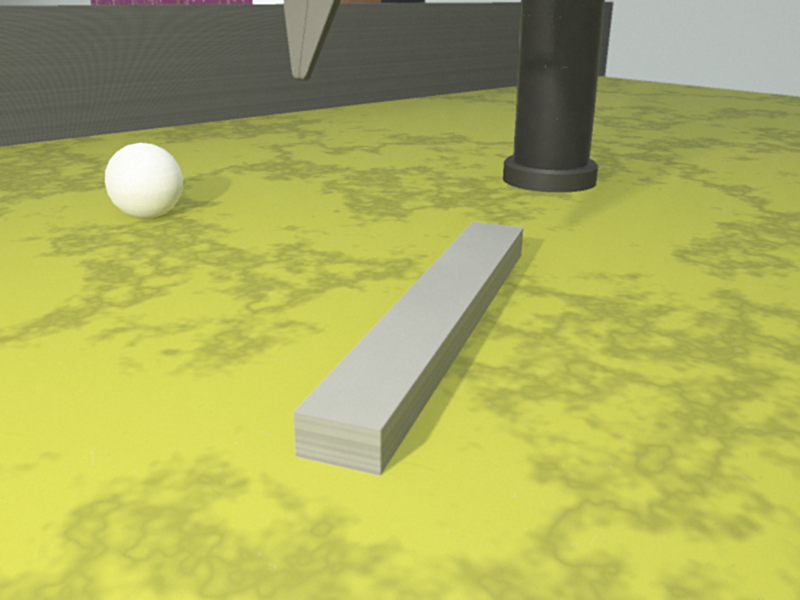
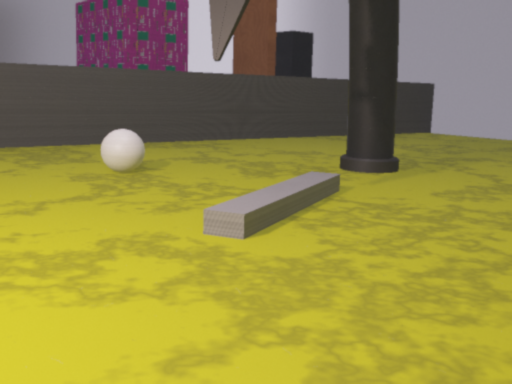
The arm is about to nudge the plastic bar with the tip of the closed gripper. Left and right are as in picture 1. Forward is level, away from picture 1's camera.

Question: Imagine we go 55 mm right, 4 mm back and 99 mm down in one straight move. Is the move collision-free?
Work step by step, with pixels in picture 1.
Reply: Path of the gripper's tip: [300, 79] to [439, 322]
Height above the table: 140 mm to 41 mm
Nothing is in the way.
Answer: Yes.
